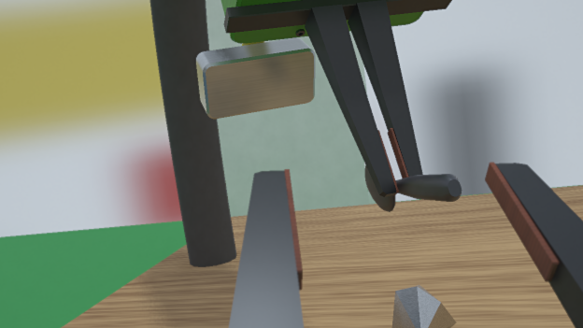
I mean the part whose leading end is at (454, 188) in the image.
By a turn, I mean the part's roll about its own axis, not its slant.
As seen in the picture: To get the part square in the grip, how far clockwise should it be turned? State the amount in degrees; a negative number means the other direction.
10
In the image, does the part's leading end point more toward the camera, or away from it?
toward
